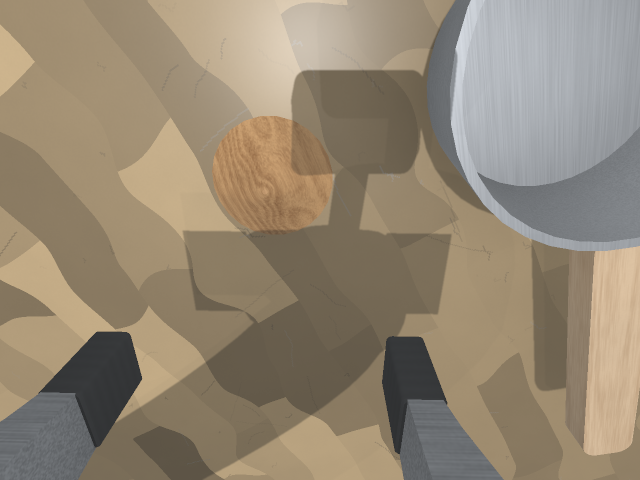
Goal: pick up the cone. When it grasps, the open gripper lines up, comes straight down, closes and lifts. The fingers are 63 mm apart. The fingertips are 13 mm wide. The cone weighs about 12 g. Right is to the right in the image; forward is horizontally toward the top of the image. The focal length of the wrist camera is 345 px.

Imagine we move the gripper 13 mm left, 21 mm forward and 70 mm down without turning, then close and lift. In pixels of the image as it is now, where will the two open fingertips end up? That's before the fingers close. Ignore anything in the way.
[179, 197] and [330, 199]

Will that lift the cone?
No

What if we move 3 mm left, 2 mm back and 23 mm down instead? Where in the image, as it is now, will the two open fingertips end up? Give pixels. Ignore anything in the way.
[166, 309] and [363, 312]

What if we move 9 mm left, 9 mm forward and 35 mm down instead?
[158, 262] and [343, 264]

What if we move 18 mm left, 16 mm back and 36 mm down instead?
[148, 320] and [316, 323]

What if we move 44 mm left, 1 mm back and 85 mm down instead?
[136, 232] and [265, 233]

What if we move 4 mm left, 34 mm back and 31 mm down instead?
[187, 368] and [353, 371]

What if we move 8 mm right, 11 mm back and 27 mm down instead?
[208, 326] and [394, 329]

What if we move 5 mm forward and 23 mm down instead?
[171, 290] and [373, 293]
